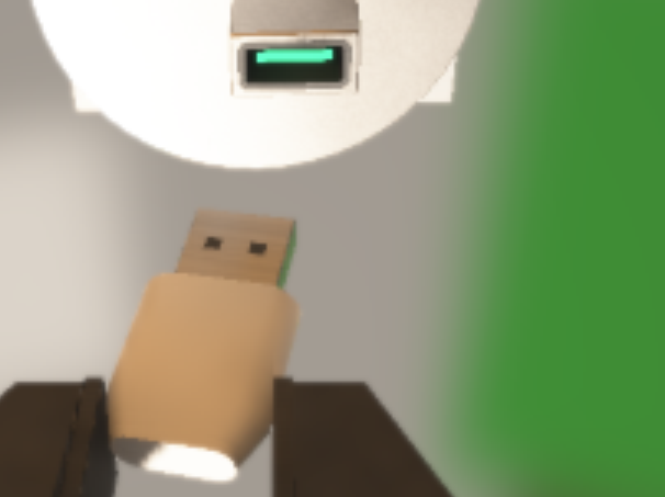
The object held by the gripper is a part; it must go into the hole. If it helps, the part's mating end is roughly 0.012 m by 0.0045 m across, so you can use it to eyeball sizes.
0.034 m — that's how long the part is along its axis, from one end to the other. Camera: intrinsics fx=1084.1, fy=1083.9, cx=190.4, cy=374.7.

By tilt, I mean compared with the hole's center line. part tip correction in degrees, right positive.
-11
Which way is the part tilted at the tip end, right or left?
Right
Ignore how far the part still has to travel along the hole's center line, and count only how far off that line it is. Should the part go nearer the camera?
Yes
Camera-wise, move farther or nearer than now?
Nearer
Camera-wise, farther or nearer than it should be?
Farther
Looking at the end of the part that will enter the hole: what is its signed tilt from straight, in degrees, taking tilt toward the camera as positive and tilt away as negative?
9°
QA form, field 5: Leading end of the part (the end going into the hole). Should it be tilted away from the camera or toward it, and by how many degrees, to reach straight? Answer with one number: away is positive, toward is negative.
9°
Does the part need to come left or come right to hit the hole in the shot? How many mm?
Right, 5.3 mm
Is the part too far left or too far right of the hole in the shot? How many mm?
Left, 5.3 mm
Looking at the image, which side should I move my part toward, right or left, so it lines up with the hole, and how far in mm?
Right, 5.3 mm
